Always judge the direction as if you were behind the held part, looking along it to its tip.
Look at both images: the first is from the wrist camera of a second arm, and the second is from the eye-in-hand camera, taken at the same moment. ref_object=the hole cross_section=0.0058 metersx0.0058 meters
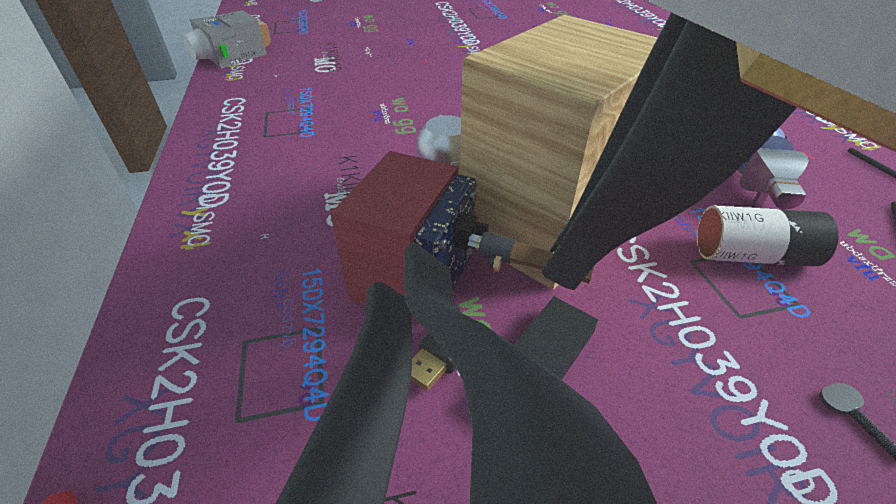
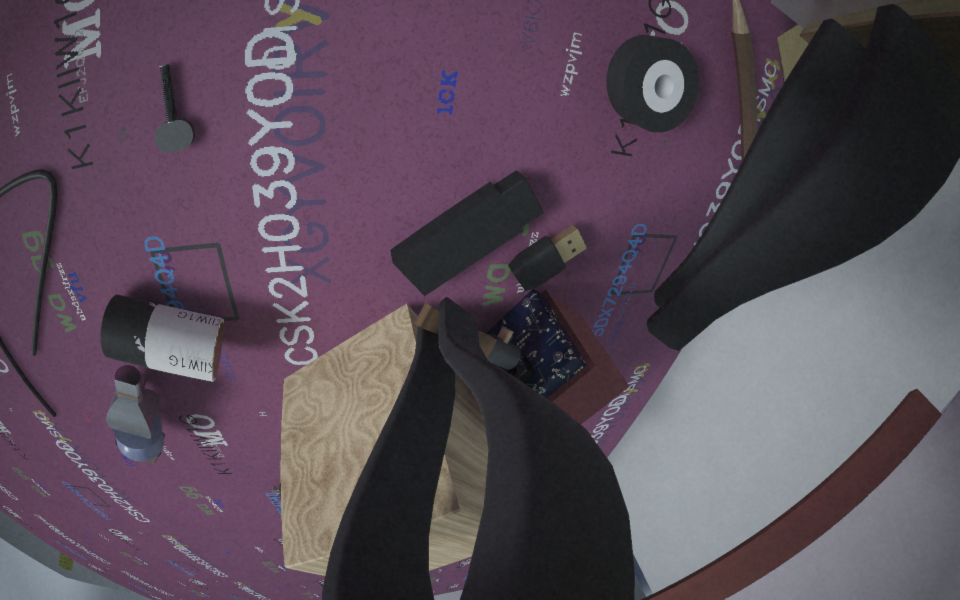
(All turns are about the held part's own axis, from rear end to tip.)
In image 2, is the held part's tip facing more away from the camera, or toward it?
away
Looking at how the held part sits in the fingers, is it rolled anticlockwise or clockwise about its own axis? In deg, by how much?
anticlockwise, 24.5°
